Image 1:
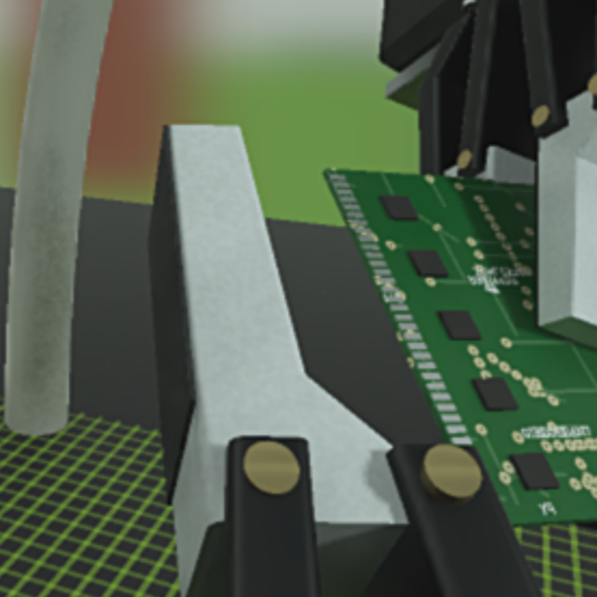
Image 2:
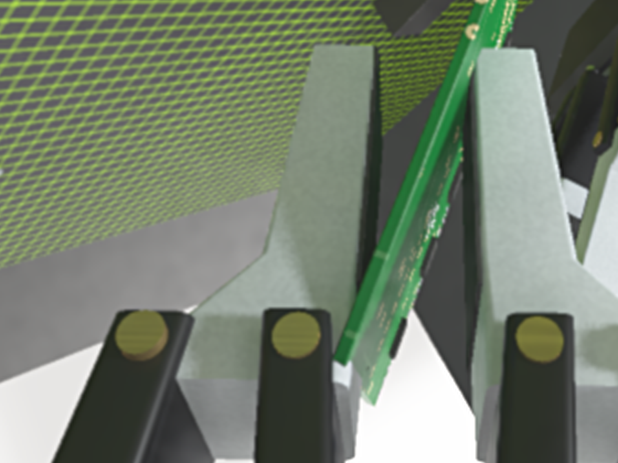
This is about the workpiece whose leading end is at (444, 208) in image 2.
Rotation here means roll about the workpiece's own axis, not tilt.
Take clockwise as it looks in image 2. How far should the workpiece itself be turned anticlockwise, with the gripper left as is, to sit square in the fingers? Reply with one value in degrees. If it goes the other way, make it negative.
+19
